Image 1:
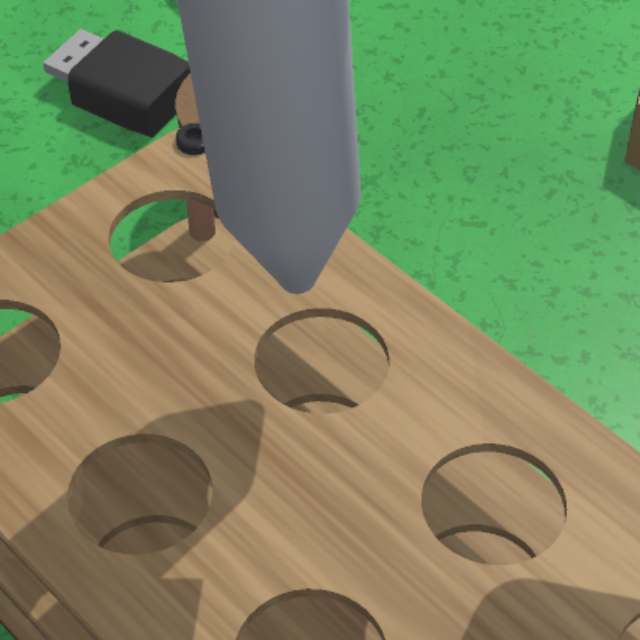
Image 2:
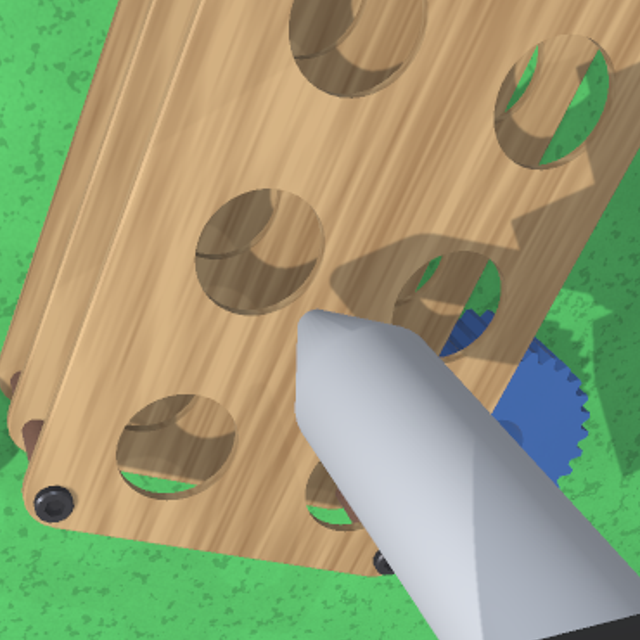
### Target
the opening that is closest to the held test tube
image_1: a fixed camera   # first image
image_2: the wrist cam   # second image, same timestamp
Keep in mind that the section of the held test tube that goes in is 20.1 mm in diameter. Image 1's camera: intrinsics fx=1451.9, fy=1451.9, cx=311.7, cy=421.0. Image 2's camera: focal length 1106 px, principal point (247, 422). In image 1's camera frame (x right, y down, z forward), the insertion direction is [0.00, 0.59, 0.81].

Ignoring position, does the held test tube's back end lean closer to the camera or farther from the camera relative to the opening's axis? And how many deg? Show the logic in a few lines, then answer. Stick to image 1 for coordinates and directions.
If it were straight, the held test tube would be seen about 42° from end-on
It's seen about 41° from end-on
Its back end leans 42 - 41 = 1° closer to the camera, so its leading end points farther from the camera
Answer: 1° closer
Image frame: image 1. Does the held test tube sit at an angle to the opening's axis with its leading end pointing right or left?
Right
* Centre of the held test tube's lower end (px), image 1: (298, 280)
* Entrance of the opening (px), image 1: (321, 359)
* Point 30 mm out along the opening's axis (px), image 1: (323, 226)
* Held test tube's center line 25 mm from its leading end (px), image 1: (283, 158)
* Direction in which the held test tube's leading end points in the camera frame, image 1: [0.07, 0.57, 0.82]
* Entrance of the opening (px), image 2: (261, 254)
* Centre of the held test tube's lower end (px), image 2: (313, 324)
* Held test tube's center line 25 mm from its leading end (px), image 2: (388, 420)
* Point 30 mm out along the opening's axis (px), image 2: (326, 341)
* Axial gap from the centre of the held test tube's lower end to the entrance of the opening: 19.3 mm
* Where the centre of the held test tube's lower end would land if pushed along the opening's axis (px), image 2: (273, 270)
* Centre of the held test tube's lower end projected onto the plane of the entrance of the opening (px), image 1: (298, 362)
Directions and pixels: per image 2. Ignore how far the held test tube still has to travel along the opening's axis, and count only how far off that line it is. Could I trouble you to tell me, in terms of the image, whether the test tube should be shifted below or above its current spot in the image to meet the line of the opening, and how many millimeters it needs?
Above, 3.0 mm
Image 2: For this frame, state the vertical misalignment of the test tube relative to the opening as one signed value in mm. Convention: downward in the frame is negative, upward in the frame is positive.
-3.0 mm
